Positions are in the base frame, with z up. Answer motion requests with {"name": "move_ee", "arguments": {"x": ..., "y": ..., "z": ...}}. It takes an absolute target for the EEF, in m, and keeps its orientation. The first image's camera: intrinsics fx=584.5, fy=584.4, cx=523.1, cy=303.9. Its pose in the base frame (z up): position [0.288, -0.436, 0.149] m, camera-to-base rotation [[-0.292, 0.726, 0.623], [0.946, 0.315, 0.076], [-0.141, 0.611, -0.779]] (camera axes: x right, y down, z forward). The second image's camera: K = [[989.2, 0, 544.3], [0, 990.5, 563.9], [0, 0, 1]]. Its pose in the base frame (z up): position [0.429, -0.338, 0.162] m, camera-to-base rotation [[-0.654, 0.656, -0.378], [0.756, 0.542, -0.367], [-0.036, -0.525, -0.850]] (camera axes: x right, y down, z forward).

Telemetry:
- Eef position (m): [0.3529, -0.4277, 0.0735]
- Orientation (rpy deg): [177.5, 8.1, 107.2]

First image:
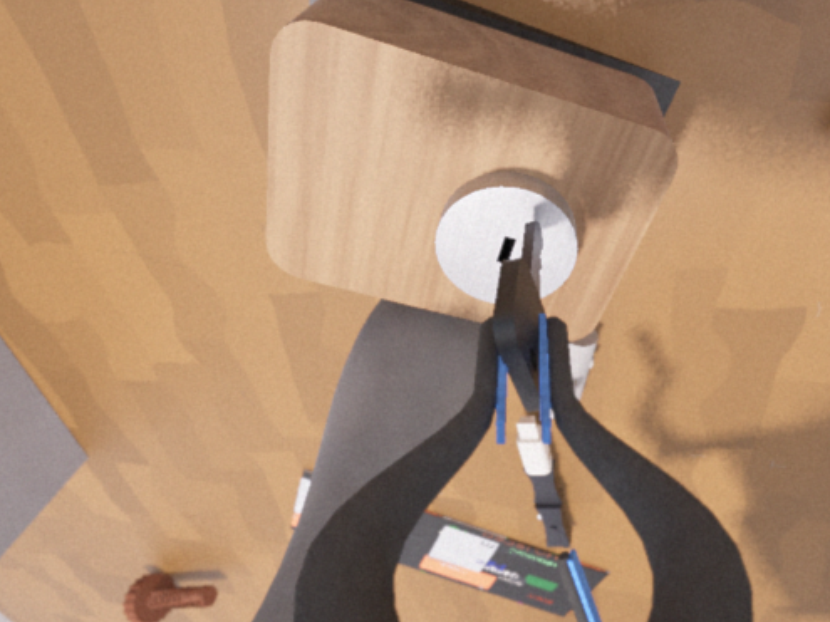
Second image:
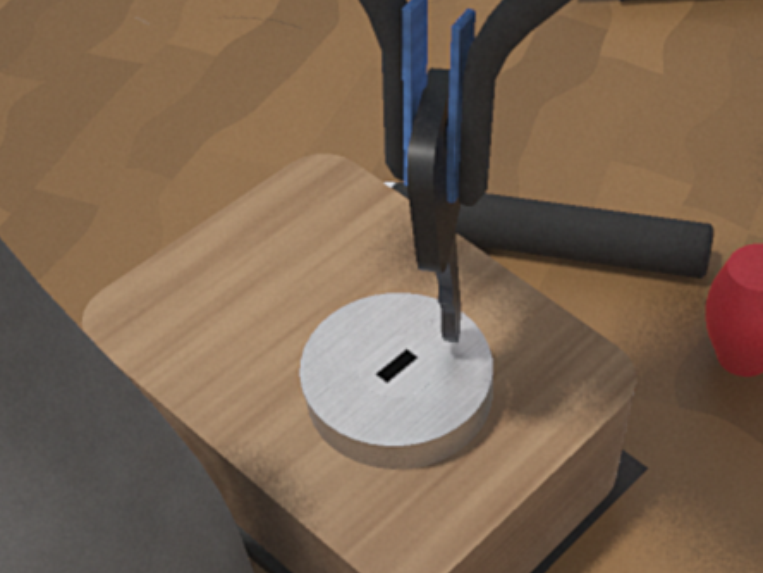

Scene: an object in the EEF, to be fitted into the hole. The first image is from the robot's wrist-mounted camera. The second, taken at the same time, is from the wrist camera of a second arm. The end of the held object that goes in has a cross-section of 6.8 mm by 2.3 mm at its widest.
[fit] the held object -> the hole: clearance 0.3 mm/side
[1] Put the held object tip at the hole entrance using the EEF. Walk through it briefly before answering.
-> Now at [0.3529, -0.4277, 0.0735]
Move by [0.0092, -0.0042, -0.0019]
x: 0.3529 + 0.0092 = 0.3621
y: -0.4277 - 0.0042 = -0.4319
z: 0.0735 - 0.0019 = 0.0716
Answer: {"name": "move_ee", "arguments": {"x": 0.3621, "y": -0.4319, "z": 0.0716}}
